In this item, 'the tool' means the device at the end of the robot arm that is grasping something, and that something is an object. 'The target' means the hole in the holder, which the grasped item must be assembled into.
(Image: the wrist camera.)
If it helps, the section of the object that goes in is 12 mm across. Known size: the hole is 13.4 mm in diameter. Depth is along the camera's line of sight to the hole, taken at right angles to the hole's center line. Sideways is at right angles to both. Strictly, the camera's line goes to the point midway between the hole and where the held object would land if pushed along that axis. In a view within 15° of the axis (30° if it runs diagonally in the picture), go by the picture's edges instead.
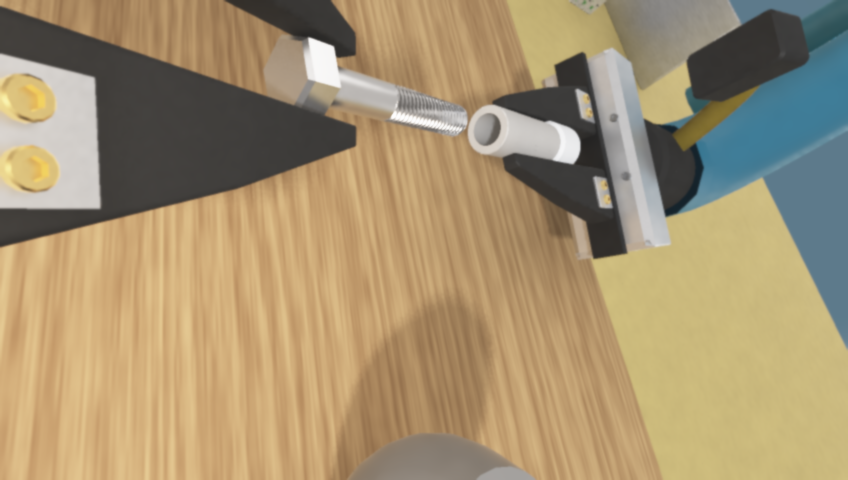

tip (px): (455, 120)
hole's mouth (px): (486, 129)
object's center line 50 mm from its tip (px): (359, 94)
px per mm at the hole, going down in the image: 2.5
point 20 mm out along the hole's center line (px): (457, 121)
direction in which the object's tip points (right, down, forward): [0.61, -0.05, 0.79]
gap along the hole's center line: 21.6 mm
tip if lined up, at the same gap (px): (454, 120)
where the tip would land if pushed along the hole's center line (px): (487, 129)
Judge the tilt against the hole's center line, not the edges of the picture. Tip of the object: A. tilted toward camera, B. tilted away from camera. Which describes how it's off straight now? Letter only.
B
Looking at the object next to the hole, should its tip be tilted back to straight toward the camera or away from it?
Its tip should be tilted back toward the camera.
